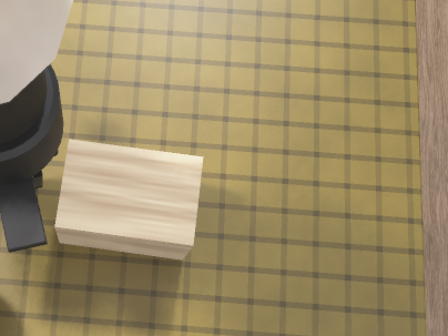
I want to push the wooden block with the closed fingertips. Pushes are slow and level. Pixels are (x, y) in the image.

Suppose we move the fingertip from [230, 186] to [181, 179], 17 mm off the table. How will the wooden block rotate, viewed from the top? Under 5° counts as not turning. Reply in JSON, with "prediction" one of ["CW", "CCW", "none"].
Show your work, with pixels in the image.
In the image, it goes mostly left.
The center of mass is at [128, 202].
The push's line passes above the center of mass.
Pushing left, above the center of mass, turns it counterclockwise.
Answer: {"prediction": "CCW"}
